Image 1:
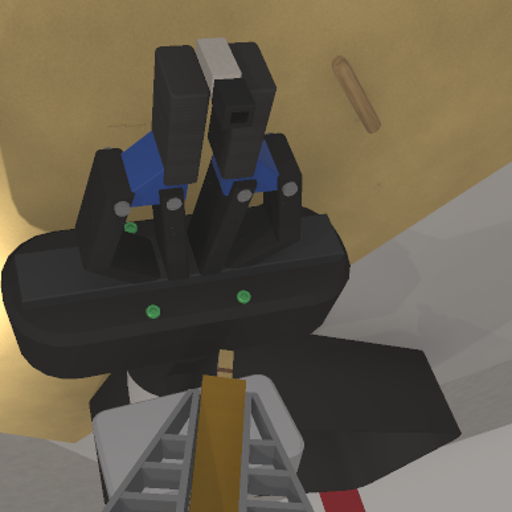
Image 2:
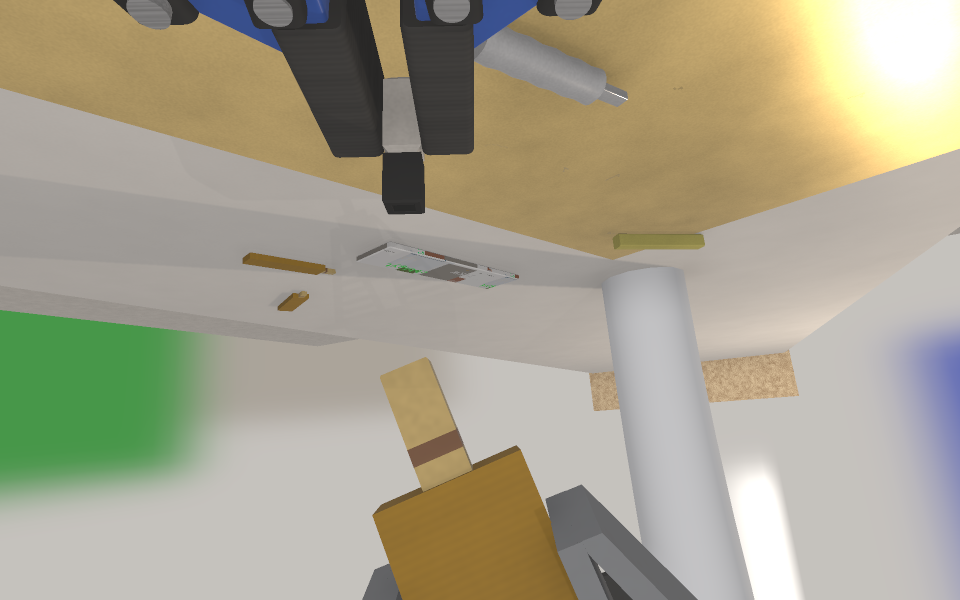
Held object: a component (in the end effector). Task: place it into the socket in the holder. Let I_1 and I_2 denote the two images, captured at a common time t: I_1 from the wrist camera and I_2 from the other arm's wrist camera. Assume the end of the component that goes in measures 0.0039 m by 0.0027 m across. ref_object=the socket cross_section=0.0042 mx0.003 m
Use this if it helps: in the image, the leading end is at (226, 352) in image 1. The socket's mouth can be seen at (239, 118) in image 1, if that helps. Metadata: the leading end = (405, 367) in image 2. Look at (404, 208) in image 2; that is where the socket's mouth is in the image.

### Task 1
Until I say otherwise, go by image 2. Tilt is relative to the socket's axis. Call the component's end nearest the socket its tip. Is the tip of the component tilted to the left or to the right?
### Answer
The tip is tilted to the left.
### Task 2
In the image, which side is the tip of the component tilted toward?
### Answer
Left
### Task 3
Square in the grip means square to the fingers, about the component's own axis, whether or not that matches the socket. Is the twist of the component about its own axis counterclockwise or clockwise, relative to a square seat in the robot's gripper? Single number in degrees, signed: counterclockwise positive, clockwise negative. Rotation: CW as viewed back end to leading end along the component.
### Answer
-8
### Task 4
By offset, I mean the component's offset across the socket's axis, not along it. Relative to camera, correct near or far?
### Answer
Far
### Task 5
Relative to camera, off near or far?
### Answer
Near
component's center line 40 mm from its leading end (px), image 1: (215, 490)
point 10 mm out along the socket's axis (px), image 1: (252, 147)
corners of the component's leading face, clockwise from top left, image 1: (219, 349), (233, 351), (232, 356), (218, 354)
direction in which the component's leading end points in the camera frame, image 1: [0.07, -0.85, 0.51]
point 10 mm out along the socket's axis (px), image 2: (404, 258)
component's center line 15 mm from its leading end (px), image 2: (479, 556)
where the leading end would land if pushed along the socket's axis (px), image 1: (193, 256)
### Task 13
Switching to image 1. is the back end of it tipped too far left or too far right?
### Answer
left
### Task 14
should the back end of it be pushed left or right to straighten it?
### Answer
right
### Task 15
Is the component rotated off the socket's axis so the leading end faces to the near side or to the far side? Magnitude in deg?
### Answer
far side, 10°
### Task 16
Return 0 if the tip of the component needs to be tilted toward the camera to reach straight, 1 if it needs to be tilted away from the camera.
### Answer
0
